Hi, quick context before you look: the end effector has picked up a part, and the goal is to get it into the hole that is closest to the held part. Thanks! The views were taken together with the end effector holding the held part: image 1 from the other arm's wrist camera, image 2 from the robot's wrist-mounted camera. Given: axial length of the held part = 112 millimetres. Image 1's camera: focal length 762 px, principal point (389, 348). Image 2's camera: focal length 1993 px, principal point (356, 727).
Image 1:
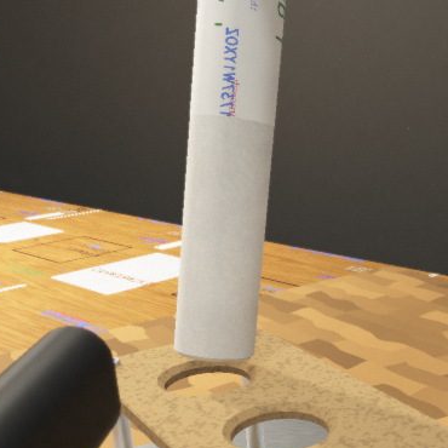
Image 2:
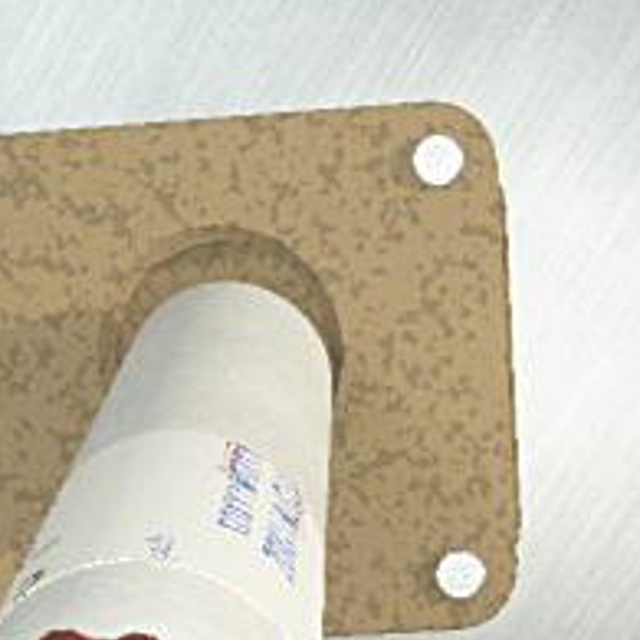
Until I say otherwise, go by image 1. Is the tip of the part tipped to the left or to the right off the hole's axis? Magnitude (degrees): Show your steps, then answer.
Tip at (214, 354)
50 mm back along its center line: (230, 145)
If it were straight, that would be at (193, 144)
The difference has a component of 38.2 px to the right
At about 4.49 px/mm, that's 38.2 / 4.49 = 8.5 mm
Its back end leans asin(8.5 / 50) = 10° that way, so its tip points to the left
Answer: Left, 10°
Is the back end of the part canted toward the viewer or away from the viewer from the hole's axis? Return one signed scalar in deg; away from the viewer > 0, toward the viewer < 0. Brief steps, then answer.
If it were straight, the part would be seen about 69° from end-on
It's seen about 79° from end-on
Its back end leans 79 - 69 = 10° away from the viewer, so its tip points toward the viewer
Answer: 10
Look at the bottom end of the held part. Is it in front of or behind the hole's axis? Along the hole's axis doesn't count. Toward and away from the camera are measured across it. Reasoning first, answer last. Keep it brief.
Tip at (214, 354), hole at (207, 375)
Gap along the axis ≈ 4.4 mm
Pushed straight in, it lands at (215, 371)
Its miss has a component of 3.8 px away from the viewer
Scale that way ≈ 1.52 px/mm
Offset = 3.8 / 1.52 = 2.5 mm
Answer: Behind
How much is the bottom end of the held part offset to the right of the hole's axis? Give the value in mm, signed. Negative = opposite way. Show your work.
Tip at (214, 354), hole at (207, 375)
Gap along the axis ≈ 4.4 mm
Pushed straight in, it lands at (215, 371)
Its miss has a component of 8.9 px to the right
Scale that way ≈ 4.19 px/mm
Offset = 8.9 / 4.19 = 2.1 mm
Answer: 2.1
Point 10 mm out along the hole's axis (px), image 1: (203, 337)
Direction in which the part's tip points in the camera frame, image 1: [-0.12, 0.98, 0.17]
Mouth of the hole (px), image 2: (219, 353)
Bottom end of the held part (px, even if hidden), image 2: (229, 384)
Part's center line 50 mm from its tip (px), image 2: (187, 546)
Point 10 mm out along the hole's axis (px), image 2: (202, 352)
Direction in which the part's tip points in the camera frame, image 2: [0.00, -0.38, 0.92]
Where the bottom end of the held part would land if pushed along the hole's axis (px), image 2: (236, 383)
